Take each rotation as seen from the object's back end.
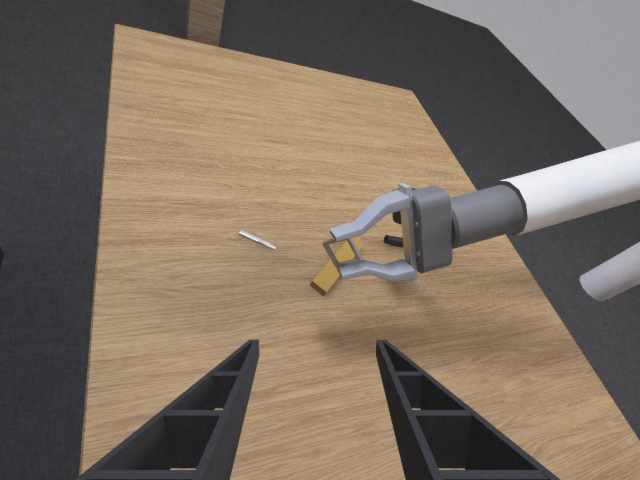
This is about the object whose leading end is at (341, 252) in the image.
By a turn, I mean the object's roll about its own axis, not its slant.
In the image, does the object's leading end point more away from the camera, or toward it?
toward
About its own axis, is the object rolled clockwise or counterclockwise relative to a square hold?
clockwise
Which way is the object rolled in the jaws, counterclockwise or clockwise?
clockwise
